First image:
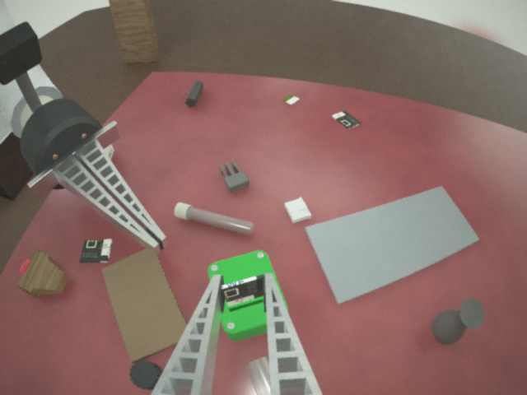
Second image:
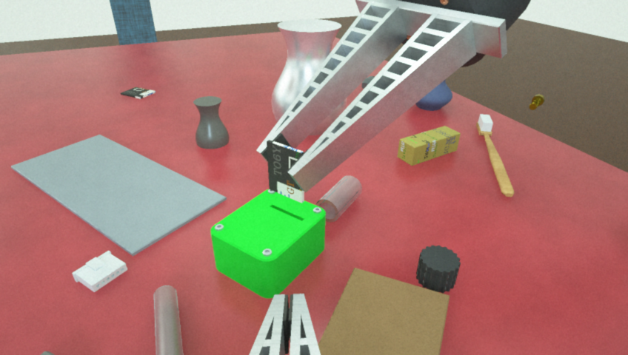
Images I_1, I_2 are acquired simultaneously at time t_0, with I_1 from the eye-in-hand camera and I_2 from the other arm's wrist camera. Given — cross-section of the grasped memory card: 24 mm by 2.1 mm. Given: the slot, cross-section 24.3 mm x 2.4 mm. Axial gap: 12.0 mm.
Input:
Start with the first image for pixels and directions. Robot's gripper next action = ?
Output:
It's lined up and straight, so slide it straight in.
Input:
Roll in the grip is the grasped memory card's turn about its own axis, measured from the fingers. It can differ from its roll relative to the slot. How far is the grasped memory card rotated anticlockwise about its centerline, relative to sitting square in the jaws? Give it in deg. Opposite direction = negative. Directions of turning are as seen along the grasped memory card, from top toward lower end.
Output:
16
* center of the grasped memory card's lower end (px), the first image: (245, 299)
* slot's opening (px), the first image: (246, 305)
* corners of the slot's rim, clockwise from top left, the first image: (228, 308), (262, 298), (263, 301), (229, 311)
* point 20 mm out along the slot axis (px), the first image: (244, 295)
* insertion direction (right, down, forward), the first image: [0.01, 0.64, 0.77]
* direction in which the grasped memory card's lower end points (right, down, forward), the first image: [0.01, 0.64, 0.77]
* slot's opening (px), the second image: (286, 212)
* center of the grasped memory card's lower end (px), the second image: (286, 195)
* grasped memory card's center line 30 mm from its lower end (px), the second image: (284, 149)
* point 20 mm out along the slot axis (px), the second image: (285, 183)
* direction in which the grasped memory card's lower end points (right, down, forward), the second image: [-0.01, 0.85, 0.52]
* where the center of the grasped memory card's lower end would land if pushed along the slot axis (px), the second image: (286, 212)
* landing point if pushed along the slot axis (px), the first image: (246, 305)
